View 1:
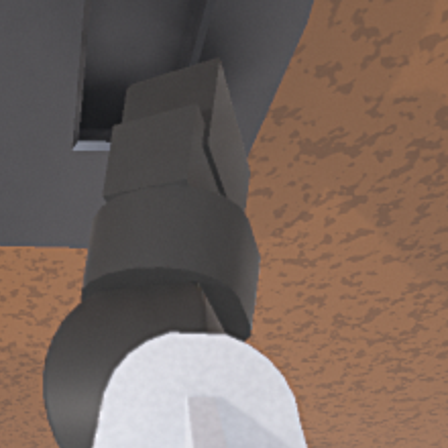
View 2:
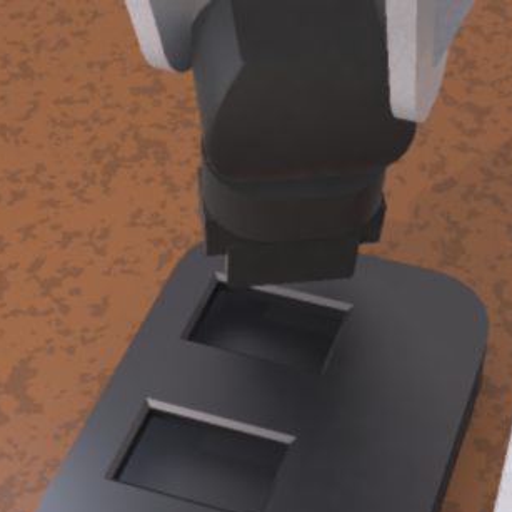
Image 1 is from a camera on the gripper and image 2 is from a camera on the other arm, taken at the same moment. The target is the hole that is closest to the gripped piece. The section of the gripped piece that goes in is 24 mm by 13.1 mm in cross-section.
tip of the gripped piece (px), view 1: (194, 127)
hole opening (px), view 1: (135, 75)
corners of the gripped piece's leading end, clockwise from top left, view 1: (131, 84), (219, 57), (248, 164), (175, 179)
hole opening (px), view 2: (267, 321)
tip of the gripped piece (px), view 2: (285, 256)
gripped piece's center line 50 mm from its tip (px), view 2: (304, 59)
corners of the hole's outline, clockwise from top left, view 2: (217, 276), (347, 307), (320, 369), (185, 336)
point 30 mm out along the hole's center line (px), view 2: (254, 205)
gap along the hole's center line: 9.0 mm
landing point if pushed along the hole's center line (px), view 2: (288, 288)
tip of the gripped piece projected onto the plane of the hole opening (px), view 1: (193, 82)
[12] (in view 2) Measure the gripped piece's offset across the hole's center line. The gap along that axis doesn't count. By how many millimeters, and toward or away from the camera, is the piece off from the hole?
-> 8.1 mm away from the camera.
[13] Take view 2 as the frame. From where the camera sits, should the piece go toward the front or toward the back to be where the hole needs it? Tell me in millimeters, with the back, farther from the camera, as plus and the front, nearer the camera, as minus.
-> -8.1 mm
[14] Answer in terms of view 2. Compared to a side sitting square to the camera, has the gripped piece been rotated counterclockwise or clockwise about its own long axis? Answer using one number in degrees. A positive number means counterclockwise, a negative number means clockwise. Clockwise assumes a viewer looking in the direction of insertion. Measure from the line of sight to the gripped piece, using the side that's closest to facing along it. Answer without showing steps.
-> 13
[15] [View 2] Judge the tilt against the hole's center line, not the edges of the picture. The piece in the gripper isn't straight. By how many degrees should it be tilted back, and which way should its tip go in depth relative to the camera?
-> 9°, tip toward the camera
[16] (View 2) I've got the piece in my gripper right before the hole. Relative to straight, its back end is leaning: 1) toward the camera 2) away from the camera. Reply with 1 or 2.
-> 1
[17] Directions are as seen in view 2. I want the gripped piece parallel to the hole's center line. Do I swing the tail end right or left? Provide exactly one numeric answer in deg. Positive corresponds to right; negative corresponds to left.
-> -6
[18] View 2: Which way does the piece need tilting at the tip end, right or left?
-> Right
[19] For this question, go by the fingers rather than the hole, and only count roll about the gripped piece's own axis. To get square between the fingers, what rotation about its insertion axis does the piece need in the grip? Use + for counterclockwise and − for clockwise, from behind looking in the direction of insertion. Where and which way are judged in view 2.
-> -28°
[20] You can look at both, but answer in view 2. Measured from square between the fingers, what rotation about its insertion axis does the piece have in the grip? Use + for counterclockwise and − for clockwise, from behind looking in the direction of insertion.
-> 28°
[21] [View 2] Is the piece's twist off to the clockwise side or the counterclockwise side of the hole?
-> counterclockwise
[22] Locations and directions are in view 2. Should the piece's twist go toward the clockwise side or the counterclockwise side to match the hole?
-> clockwise
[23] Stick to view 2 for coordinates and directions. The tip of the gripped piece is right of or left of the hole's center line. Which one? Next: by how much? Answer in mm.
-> right, 4.8 mm
